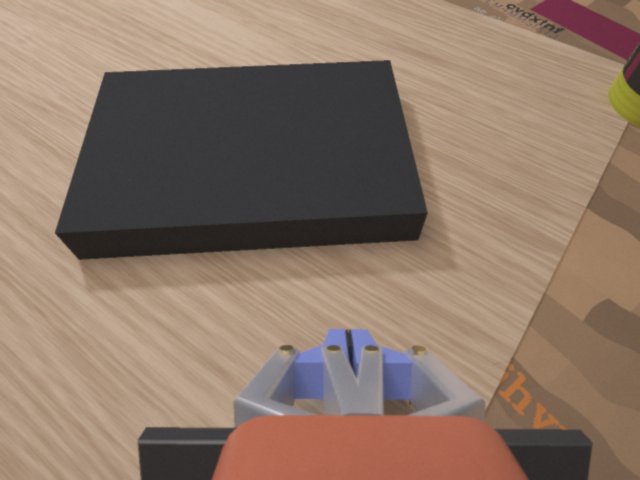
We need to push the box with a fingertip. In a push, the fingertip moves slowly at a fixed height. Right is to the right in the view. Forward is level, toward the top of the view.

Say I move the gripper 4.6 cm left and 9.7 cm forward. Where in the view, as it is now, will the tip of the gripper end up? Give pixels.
(248, 155)

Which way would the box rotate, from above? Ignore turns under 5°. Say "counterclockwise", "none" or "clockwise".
none

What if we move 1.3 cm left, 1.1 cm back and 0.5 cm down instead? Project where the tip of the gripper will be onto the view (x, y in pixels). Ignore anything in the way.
(313, 377)

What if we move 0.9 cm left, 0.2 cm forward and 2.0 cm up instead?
(325, 320)
